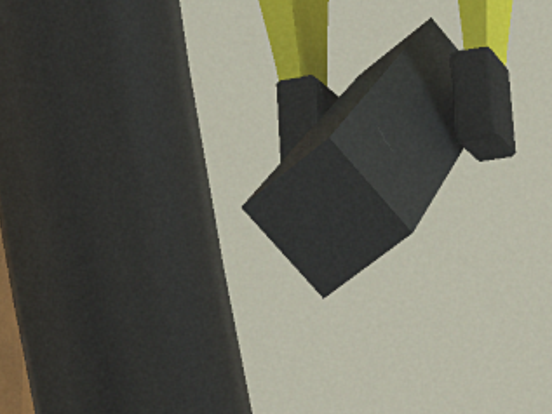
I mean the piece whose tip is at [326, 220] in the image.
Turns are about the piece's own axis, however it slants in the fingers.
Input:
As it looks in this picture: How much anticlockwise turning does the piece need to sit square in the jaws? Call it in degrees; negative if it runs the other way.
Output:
-28
